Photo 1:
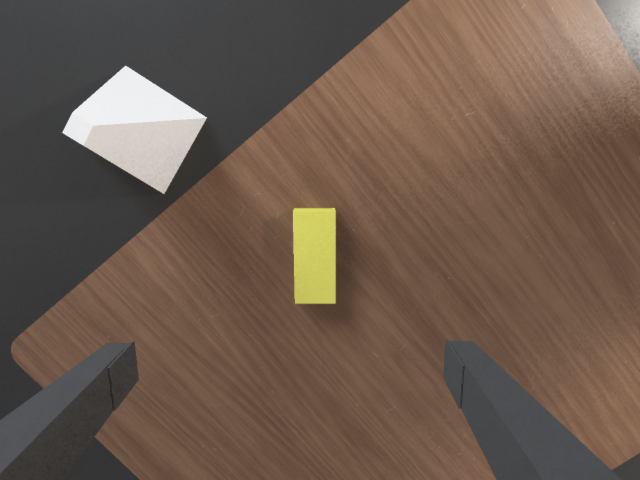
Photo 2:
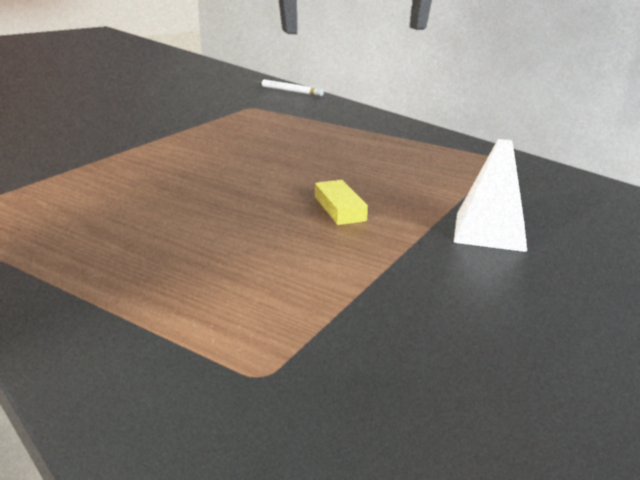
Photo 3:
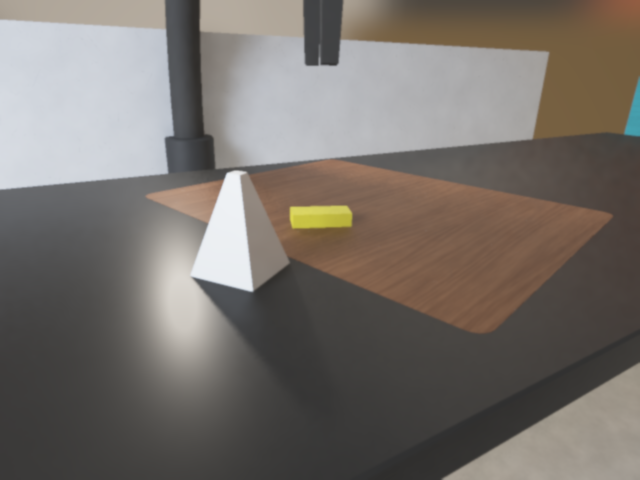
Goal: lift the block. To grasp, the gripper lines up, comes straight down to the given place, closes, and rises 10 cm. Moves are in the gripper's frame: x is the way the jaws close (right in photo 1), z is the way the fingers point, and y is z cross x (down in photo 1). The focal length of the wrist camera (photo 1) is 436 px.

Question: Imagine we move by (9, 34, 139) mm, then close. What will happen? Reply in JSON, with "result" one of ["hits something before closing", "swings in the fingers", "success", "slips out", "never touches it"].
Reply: {"result": "success"}

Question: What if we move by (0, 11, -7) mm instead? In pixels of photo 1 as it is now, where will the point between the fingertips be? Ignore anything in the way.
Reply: (289, 405)

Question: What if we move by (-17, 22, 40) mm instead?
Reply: (255, 360)

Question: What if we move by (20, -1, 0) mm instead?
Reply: (353, 356)

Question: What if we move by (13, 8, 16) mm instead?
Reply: (330, 356)

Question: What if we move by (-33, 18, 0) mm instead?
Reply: (187, 410)

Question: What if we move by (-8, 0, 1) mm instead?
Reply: (263, 358)

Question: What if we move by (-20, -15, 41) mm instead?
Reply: (245, 273)
